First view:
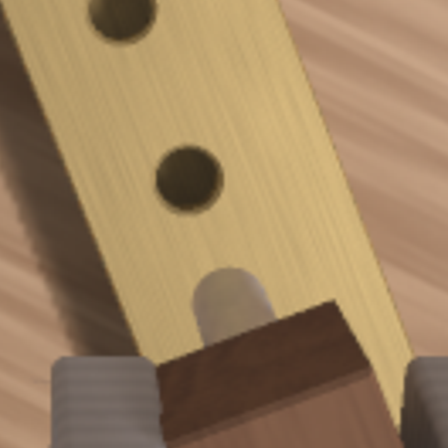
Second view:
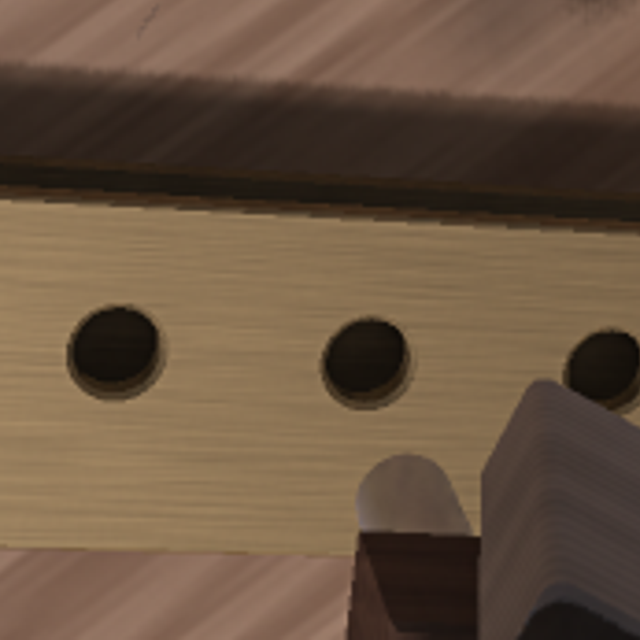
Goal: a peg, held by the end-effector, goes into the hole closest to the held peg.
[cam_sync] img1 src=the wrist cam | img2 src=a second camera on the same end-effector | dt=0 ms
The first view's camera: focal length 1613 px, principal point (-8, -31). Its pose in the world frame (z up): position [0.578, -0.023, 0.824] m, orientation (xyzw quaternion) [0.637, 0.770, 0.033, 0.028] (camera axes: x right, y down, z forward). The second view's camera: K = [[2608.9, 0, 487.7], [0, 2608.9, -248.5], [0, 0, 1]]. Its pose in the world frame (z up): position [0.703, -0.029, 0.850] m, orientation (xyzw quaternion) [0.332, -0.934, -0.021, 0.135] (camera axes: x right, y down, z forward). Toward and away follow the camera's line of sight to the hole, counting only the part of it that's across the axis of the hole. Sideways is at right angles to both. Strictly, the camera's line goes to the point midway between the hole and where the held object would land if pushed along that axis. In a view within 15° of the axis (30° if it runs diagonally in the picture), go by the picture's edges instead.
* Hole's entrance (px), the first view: (187, 180)
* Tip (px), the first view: (229, 302)
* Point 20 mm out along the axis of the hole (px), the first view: (209, 219)
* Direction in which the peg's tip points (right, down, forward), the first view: [0.01, -0.15, 0.99]
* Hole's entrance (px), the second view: (369, 363)
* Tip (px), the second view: (404, 501)
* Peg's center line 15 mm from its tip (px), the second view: (436, 581)
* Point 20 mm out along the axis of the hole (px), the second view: (416, 449)
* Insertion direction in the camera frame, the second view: [-0.24, -0.13, 0.96]
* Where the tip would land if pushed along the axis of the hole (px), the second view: (323, 341)
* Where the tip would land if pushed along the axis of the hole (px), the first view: (187, 218)
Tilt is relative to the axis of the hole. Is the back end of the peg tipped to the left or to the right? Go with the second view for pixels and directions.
left
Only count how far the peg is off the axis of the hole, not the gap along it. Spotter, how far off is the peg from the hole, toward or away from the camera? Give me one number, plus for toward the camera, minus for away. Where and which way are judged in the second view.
+4 mm
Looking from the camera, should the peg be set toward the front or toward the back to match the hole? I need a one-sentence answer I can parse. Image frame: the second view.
It should be set toward the back.
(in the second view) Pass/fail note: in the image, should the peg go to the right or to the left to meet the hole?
To the right
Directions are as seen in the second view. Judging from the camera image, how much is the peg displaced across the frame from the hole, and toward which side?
3 mm toward the left
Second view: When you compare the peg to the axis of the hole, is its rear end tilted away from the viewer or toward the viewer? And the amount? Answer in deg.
3° toward
